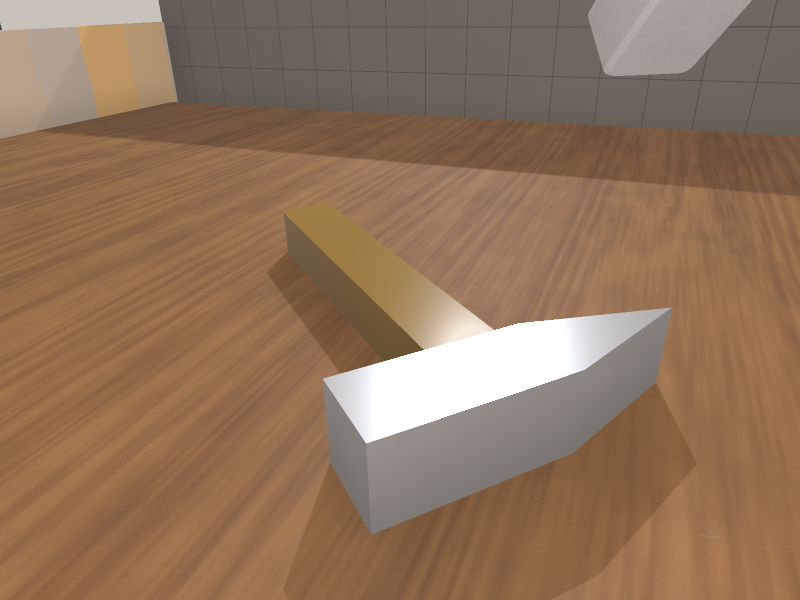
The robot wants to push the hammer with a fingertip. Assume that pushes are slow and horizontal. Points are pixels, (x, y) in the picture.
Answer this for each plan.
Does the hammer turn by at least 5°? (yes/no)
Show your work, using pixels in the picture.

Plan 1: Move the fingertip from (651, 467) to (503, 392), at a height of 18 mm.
Center of mass: (477, 389)
Looking along the push, its line passes 1 mm right of the center of mass.
That leaves almost no lever to turn it.
Answer: no
